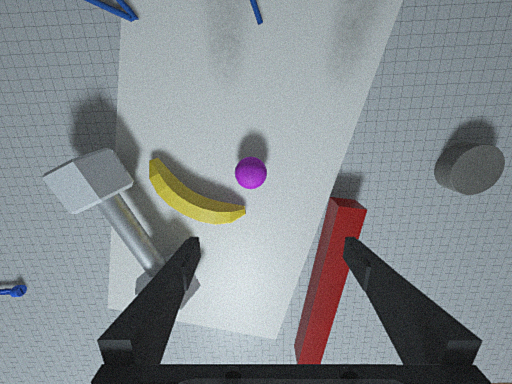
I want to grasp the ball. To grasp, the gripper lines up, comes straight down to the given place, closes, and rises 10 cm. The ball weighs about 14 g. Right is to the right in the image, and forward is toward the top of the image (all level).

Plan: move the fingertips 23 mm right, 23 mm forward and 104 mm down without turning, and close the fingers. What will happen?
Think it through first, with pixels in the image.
Open fingertips: (242, 175) and (331, 175)
Their height above the table: 19 mm
Way in: a finger hits the ball at (241, 175).
Answer: A finger hits the ball on the way in.

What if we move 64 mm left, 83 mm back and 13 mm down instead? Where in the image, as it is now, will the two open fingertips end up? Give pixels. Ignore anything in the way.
(135, 324) and (248, 324)

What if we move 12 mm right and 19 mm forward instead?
(217, 221) and (366, 221)
